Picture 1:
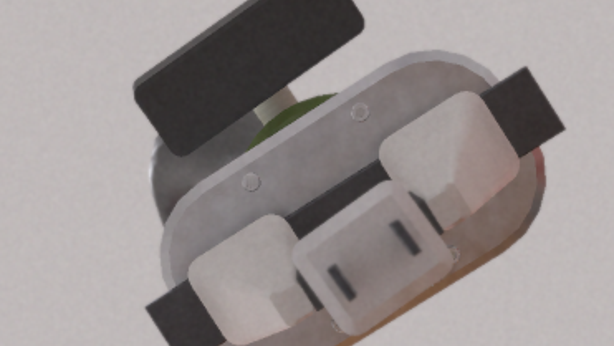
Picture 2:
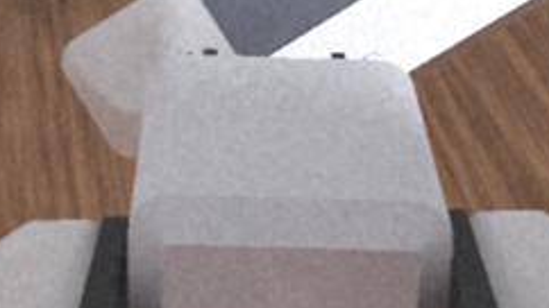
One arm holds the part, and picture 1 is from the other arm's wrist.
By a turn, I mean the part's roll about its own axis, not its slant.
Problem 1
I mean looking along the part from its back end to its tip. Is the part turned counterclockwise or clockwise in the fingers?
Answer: clockwise
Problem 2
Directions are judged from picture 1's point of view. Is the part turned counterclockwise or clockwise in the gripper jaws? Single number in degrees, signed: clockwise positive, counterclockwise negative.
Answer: -3
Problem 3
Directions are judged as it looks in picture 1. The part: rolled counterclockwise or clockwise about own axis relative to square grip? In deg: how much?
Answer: 3° counterclockwise
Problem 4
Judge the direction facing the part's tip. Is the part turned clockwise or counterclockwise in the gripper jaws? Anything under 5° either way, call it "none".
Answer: none
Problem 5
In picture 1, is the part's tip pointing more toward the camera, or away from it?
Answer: toward
